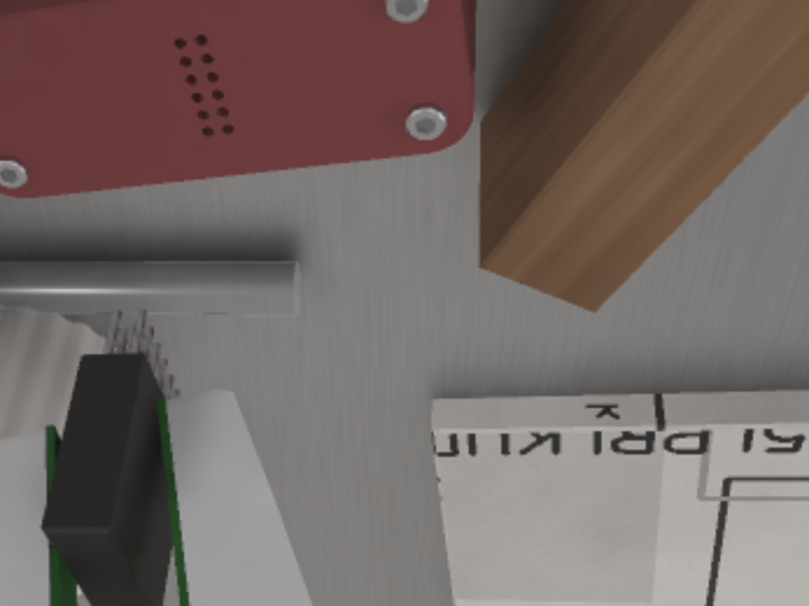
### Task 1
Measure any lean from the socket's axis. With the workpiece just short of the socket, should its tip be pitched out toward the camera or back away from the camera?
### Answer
Back away from the camera
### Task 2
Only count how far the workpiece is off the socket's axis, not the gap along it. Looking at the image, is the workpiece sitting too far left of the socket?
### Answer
No
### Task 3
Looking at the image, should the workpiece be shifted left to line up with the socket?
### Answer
Yes
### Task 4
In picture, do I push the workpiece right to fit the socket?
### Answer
No
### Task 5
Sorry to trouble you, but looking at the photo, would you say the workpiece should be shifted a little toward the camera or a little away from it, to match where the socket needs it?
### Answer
toward
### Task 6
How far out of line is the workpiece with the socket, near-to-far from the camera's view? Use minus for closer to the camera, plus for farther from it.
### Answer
+2 mm
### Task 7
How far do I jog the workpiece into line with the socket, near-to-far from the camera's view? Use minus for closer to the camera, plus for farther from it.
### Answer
-2 mm
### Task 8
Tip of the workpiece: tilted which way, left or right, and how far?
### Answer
2° to the left
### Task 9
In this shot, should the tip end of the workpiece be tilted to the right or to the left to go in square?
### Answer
It should be tilted to the right.
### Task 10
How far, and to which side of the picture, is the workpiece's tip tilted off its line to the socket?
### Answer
2° to the left
